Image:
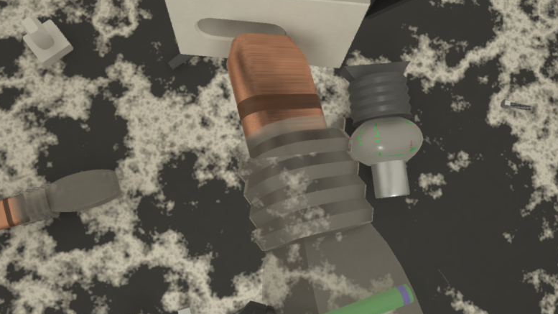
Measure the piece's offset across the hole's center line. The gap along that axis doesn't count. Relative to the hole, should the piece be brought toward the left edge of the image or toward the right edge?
It should be brought toward the left edge.
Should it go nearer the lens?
No
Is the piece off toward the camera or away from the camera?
toward the camera
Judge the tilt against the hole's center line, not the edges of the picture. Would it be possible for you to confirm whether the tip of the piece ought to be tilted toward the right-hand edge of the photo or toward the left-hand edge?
It ought to be tilted toward the right-hand edge.
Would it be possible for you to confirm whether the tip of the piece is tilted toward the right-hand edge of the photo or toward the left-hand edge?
It is tilted toward the left-hand edge.
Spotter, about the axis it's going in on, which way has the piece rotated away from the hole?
Clockwise
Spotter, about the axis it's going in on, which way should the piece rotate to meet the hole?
Counterclockwise
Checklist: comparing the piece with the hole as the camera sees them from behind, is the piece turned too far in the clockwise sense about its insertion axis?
Yes
